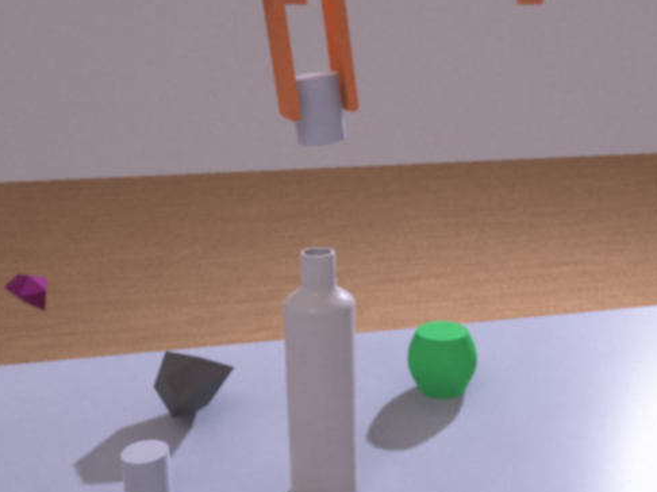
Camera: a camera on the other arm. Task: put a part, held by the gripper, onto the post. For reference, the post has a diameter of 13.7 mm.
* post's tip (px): (317, 251)
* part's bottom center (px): (322, 141)
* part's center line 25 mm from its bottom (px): (313, 76)
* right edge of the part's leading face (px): (346, 138)
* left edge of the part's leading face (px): (298, 144)
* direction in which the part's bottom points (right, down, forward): [0.11, 0.96, 0.26]
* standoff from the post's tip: 44 mm
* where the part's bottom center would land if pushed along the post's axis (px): (325, 251)
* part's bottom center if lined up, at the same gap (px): (314, 141)
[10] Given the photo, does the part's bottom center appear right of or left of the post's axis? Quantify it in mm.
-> right, 3 mm
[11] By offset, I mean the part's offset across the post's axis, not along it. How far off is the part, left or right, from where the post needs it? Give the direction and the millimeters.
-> 3 mm right
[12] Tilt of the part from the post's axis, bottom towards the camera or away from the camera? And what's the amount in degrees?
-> away, 2 degrees
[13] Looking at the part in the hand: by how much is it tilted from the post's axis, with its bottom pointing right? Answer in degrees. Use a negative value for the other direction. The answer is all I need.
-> 6
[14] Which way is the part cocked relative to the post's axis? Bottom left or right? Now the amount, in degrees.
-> right, 6 degrees
